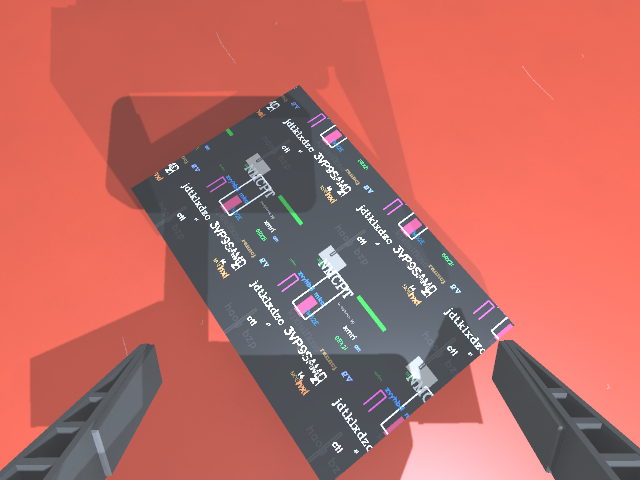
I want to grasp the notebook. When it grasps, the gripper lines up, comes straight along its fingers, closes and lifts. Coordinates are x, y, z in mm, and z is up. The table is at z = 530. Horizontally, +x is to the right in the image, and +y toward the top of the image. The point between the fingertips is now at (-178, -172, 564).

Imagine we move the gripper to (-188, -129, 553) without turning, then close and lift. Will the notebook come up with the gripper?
No

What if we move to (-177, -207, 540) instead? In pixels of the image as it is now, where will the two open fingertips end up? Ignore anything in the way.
(180, 469) and (483, 467)

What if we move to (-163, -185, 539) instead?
(226, 400) and (513, 397)
